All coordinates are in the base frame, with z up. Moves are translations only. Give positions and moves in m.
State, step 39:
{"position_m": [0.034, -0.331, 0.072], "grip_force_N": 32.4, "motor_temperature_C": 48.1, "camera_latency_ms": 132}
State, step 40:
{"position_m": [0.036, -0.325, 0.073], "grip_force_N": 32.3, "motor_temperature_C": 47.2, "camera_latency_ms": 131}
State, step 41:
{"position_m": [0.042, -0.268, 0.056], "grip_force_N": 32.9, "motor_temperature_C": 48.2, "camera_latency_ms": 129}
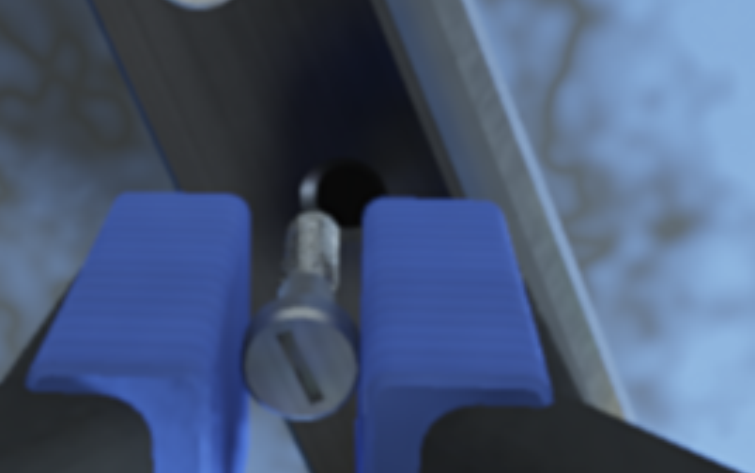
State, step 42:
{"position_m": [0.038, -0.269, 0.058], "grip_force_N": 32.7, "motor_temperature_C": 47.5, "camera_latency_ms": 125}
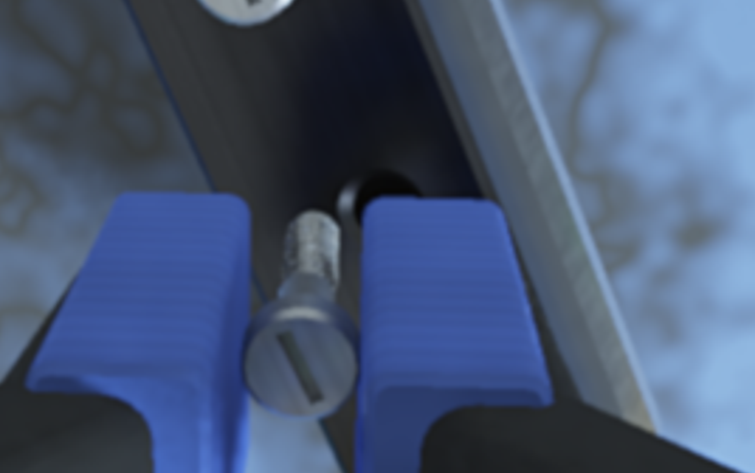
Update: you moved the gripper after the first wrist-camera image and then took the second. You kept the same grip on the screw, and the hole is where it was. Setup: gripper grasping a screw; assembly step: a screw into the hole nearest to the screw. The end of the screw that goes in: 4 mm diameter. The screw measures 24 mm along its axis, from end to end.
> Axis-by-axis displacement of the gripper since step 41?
[-0.004, -0.001, 0.002]
